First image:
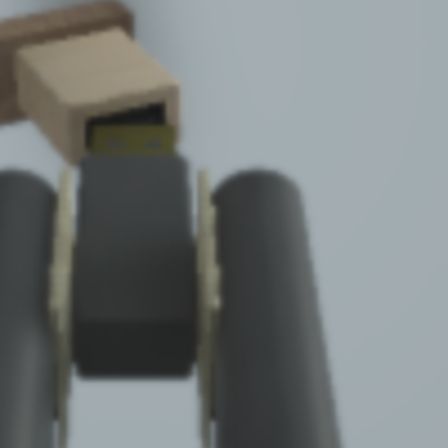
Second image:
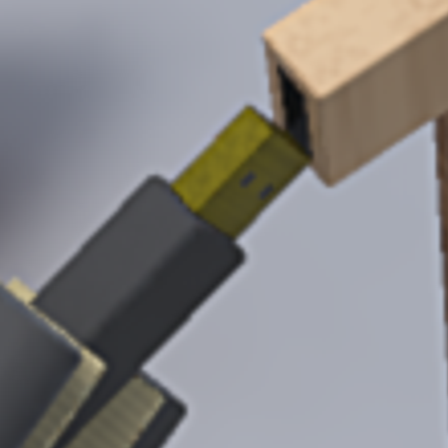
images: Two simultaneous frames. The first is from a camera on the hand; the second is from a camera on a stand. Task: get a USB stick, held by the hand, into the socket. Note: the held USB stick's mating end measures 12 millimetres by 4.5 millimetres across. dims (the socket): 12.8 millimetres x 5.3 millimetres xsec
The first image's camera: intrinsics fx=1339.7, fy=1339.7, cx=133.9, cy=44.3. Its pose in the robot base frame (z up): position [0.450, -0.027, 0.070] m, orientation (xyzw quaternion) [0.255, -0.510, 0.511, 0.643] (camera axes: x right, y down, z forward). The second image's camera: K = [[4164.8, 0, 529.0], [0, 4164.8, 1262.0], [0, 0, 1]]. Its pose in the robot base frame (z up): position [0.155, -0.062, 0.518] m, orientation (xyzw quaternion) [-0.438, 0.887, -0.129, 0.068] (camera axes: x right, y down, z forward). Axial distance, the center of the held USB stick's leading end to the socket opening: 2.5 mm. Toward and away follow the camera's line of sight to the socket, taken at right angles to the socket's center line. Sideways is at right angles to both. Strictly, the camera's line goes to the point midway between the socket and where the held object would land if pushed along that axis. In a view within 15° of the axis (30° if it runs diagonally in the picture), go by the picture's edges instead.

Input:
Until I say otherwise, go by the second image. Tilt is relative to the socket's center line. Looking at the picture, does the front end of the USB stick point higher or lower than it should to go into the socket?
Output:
higher
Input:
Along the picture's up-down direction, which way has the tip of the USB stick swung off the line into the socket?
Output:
Upward
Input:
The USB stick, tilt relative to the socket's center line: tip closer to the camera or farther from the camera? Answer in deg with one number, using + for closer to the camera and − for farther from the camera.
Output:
20.3
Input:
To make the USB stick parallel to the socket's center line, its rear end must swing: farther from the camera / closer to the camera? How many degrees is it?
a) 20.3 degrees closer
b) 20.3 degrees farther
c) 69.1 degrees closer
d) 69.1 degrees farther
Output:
a
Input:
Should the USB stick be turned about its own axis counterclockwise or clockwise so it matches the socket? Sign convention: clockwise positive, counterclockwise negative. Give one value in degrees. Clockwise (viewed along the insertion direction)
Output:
-2.1
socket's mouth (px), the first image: (126, 125)
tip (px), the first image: (134, 138)
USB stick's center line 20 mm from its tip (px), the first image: (134, 213)
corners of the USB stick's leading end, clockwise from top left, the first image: (92, 124), (176, 124), (176, 152), (92, 152)
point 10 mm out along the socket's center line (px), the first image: (154, 154)
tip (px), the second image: (281, 131)
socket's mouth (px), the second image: (295, 113)
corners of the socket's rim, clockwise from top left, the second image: (276, 61), (306, 96), (313, 163), (284, 129)
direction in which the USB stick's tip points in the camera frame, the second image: [0.71, -0.67, -0.22]
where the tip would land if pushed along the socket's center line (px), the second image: (300, 118)
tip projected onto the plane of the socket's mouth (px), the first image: (127, 131)
